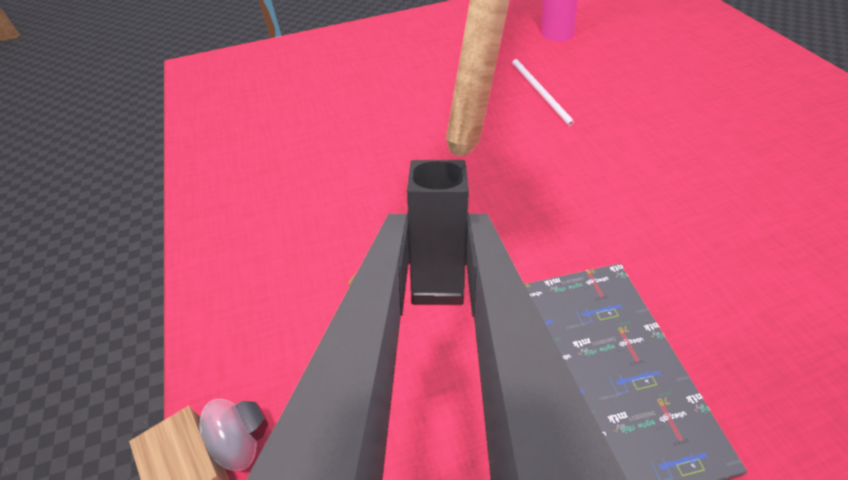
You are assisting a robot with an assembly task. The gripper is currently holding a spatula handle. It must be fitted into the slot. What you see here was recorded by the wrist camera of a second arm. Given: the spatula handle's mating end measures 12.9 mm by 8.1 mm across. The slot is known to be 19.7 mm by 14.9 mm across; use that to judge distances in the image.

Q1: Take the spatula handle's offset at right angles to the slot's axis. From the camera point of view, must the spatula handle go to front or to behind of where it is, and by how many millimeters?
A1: To front, 3.6 mm

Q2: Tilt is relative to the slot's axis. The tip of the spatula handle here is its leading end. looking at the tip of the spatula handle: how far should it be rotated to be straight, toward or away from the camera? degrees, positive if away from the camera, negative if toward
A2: +7.1°

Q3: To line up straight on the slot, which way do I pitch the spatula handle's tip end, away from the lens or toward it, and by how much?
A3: Away from the lens, 7.1°

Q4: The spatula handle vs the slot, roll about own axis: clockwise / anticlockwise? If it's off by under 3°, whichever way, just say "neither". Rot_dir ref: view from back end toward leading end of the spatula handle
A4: clockwise

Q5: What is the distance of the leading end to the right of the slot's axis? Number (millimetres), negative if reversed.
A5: 6.6

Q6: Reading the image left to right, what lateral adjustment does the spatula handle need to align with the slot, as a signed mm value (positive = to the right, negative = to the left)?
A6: -6.6 mm

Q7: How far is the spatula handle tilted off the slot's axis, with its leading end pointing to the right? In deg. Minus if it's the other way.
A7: -9.1

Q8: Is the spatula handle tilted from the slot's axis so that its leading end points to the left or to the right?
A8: left
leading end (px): [460, 152]
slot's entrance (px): [437, 174]
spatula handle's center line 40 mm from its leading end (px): [489, 4]
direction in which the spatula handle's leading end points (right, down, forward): [-0.16, 0.88, 0.44]
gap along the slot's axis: 5.5 mm
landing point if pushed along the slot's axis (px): [460, 169]
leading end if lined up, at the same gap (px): [437, 157]
